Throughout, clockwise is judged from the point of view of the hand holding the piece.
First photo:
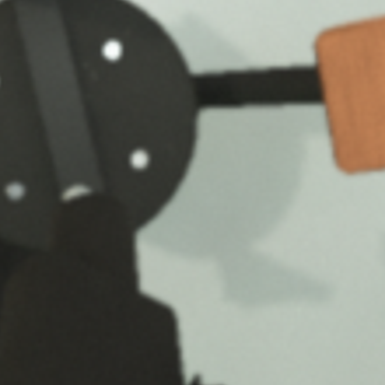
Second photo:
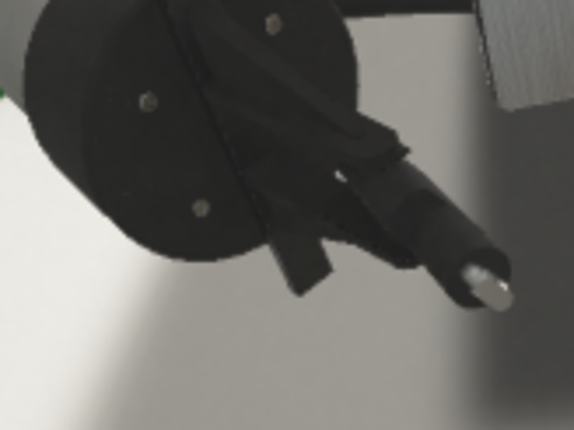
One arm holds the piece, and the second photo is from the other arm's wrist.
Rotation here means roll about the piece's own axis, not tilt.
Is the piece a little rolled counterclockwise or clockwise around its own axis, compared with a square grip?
Clockwise
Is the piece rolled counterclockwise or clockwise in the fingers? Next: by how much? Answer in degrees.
Clockwise, 28°
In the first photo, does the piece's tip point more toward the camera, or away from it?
Away
